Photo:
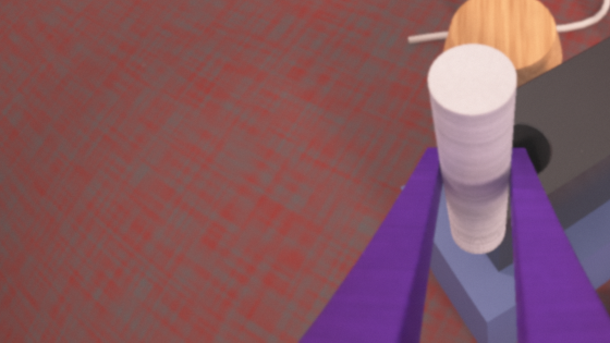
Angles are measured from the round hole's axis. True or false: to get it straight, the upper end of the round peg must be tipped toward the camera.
True
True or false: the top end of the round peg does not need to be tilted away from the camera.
True
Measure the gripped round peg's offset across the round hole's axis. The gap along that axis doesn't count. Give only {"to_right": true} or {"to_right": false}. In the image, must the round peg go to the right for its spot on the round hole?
{"to_right": true}
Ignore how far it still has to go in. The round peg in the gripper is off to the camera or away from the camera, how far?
To the camera, 25 mm.
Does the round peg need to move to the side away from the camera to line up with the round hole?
Yes
